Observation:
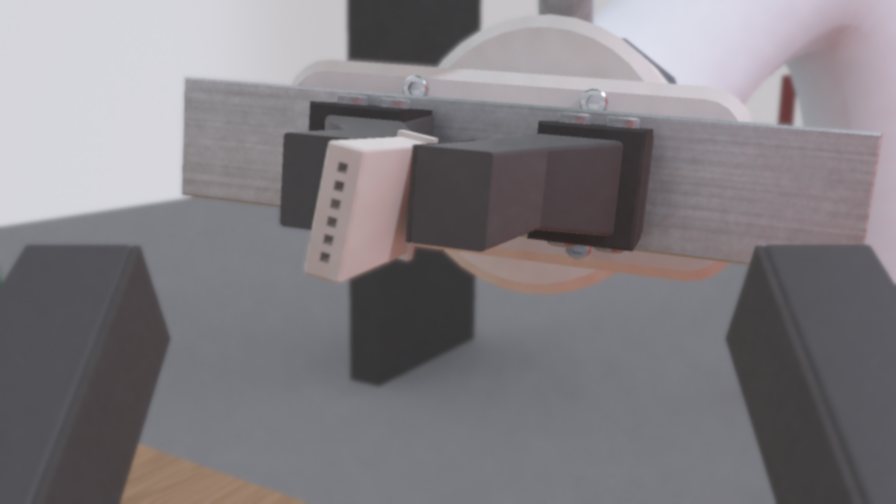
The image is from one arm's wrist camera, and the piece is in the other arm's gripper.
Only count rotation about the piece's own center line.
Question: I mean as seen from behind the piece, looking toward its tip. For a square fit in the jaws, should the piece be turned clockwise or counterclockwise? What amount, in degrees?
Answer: clockwise, 8.4°
